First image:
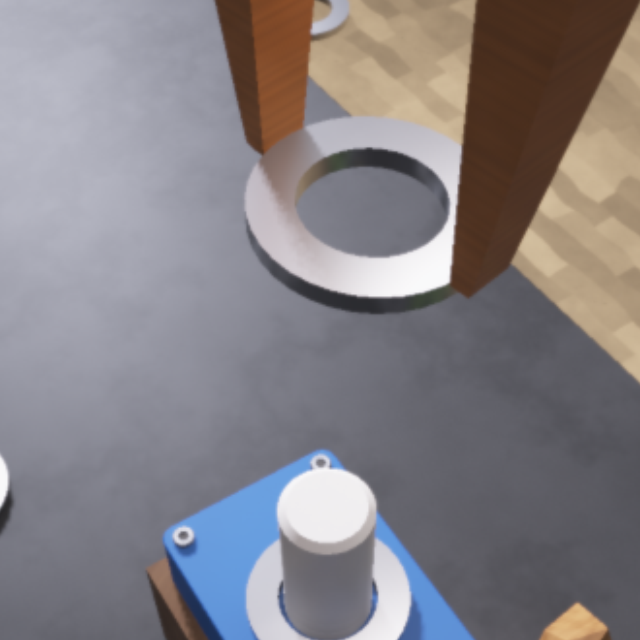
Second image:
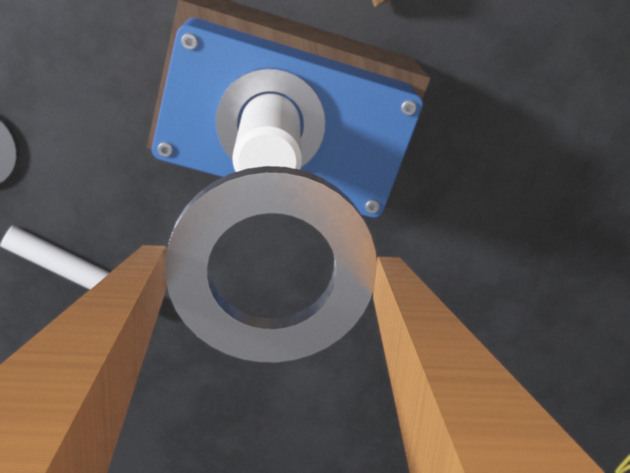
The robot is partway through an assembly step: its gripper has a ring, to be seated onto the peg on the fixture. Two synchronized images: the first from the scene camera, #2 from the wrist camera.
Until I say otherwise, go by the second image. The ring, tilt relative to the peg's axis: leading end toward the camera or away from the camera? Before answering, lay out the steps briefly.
If it were straight, the ring would be seen about 28° from end-on
It's seen about 26° from end-on
Its back end leans 28 - 26 = 2° toward the camera, so its leading end points away from the camera
=> away
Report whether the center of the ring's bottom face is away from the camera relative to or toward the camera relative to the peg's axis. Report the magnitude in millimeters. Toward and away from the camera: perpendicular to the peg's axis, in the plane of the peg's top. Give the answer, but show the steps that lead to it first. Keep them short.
The second image: leading end at (271, 263), peg at (267, 161)
The first image: leading end at (370, 219), peg at (327, 506)
Let g be the gap along the axis, d the offset away from the second image's camera, and s the offset to the right in the second image
s ≈ 3.1 mm
In the second image it looks 21.4 mm out along the axis: 0.33 g + 0.95 d - 0.02 s = 21.4
In the first image it looks 49.6 mm out along the axis: 0.52 g - 0.59 d - 0.62 s = 49.6
Solving: g = 89.5 mm, d = -8.5 mm
=> 8.5 mm toward
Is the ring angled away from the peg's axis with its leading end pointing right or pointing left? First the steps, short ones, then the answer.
Leading end at (271, 263)
10 mm back along its center line: (272, 285)
If it were straight, that would be at (270, 286)
The difference has a component of 1.6 px right
At about 5.01 px/mm, that's 1.6 / 5.01 = 0.3 mm
Its back end leans asin(0.3 / 10) = 2° that way, so its leading end points left
=> left
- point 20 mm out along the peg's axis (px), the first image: (326, 459)
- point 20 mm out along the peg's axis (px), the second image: (265, 182)
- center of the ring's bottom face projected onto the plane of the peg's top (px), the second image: (278, 138)
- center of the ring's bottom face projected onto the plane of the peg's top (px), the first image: (361, 492)
